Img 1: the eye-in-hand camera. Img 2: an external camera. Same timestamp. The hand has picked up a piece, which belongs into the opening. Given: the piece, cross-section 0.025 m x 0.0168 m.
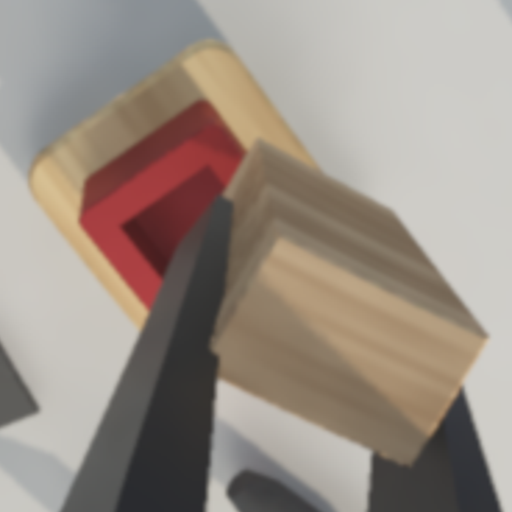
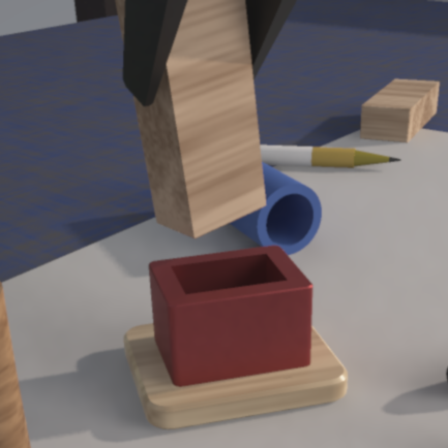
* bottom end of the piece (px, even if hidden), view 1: (299, 217)
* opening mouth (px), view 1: (210, 255)
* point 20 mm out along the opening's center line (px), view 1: (221, 297)
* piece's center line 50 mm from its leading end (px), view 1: (330, 310)
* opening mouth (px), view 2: (227, 273)
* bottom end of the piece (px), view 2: (211, 215)
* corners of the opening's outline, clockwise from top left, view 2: (170, 266), (266, 253), (287, 280), (185, 294)
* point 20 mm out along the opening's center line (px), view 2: (225, 199)
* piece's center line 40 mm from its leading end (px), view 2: (189, 63)
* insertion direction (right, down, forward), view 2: [0.03, 0.84, 0.53]
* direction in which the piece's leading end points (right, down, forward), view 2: [0.13, 0.81, 0.58]
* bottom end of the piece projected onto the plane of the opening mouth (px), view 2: (213, 250)
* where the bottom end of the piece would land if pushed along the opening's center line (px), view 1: (289, 201)

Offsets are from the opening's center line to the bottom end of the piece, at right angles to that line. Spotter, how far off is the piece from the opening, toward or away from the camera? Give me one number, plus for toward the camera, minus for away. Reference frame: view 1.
+4.3 mm

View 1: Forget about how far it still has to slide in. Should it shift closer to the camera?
No

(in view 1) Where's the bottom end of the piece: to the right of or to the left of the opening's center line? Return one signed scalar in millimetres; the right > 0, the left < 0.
16.0

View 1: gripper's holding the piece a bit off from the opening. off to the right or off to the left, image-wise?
to the right

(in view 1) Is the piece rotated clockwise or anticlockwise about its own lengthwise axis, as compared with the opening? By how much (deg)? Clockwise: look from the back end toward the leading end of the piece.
anticlockwise, 24.8°

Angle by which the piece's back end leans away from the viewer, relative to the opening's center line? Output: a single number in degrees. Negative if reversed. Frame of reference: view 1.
-5.5

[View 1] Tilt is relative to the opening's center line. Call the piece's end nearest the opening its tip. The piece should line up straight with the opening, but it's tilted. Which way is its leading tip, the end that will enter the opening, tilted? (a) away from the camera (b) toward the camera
a

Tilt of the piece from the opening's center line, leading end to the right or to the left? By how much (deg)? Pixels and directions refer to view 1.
right, 3.4°

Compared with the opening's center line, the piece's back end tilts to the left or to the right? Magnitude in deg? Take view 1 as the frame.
left, 3.4°

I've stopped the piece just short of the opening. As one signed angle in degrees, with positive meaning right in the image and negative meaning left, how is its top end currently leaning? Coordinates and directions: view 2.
-5.6°

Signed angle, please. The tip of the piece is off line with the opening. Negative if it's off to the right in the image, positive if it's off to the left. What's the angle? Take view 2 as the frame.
-5.6°
